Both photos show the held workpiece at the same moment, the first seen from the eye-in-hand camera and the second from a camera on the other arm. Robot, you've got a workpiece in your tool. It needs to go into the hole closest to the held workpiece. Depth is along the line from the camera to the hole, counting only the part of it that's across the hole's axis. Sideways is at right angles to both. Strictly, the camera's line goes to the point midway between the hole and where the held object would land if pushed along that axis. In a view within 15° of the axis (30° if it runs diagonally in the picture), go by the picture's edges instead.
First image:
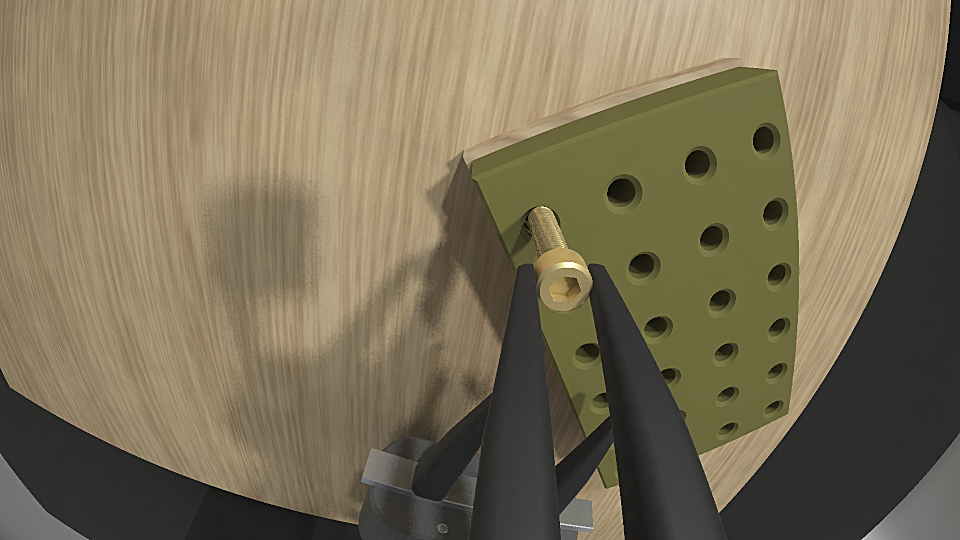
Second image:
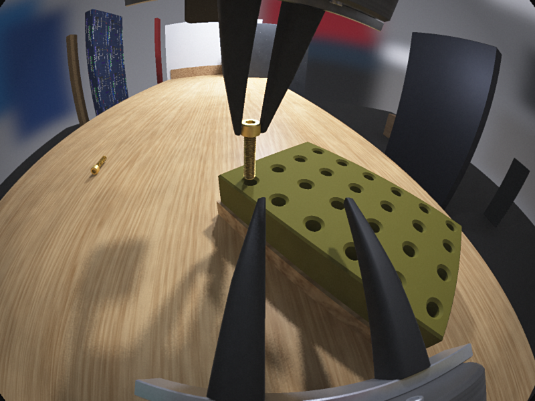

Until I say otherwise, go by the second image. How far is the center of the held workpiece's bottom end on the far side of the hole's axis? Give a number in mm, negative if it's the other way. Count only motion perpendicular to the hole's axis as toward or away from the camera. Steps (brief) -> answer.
The second image: tip at [249, 176], hole at [250, 180]
The first image: tip at [541, 218], hole at [539, 226]
Let g be the gap along the axis, d the offset away from the second image's camera, and s the offset to the right in the second image
s ≈ -0.8 mm
In the second image it looks 2.5 mm out along the axis: 0.83 g + 0.55 d = 2.5
In the first image it looks -2.0 mm out along the axis: 0.38 g - 0.73 d + 0.57 s = -2.0
Solving: g = 1.2 mm, d = 2.7 mm
Final answer: +2.7
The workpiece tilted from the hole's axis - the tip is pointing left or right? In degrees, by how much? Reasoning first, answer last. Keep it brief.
Tip at [249, 176]
30 mm back along its center line: [250, 136]
If it were straight, that would be at [249, 136]
The difference has a component of 0.5 px right
At about 1.63 px/mm, that's 0.5 / 1.63 = 0.3 mm
Its tail end leans asin(0.3 / 30) = 1° that way, so its tip points left
Final answer: 1° left
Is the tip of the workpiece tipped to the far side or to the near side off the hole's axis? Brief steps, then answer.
Tip at [249, 176]
30 mm back along its center line: [250, 136]
If it were straight, that would be at [249, 136]
The difference has a component of 0.6 px to the near side
At about 0.58 px/mm, that's 0.6 / 0.58 = 1.0 mm
Its tail end leans asin(1.0 / 30) = 2° that way, so its tip points to the far side
Final answer: Far side
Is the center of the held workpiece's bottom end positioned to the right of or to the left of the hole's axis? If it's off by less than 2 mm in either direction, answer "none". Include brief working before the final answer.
Tip at [249, 176], hole at [250, 180]
Gap along the axis ≈ 1.2 mm
Pushed straight in, it lands at [249, 178]
Its miss has a component of 1.1 px left
Scale that way ≈ 1.45 px/mm
Offset = 1.1 / 1.45 = 0.8 mm
Final answer: none
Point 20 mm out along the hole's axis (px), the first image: [549, 254]
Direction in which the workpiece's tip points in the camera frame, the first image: [0.00, -0.48, 0.87]
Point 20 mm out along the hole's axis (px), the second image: [250, 154]
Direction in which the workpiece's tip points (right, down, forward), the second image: [-0.06, 0.75, 0.65]
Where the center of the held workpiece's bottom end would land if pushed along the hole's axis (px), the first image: [540, 217]
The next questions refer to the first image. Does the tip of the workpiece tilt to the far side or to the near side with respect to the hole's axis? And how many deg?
2° to the near side
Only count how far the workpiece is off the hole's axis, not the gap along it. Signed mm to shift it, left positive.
1.1 mm
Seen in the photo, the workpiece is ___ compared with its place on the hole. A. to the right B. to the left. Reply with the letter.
A
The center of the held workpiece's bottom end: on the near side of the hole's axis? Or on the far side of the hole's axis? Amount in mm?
2.7 mm to the near side
